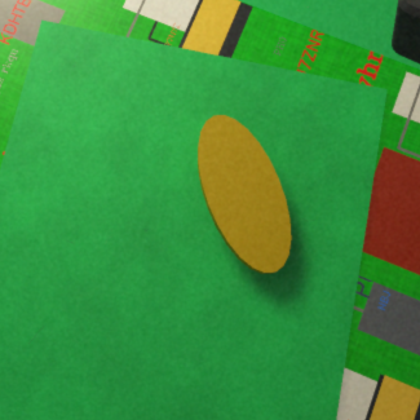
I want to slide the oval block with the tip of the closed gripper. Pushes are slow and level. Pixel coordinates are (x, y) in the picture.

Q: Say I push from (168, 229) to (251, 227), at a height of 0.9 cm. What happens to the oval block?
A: It slides, and turns counterclockwise by about 25° (seen from above).
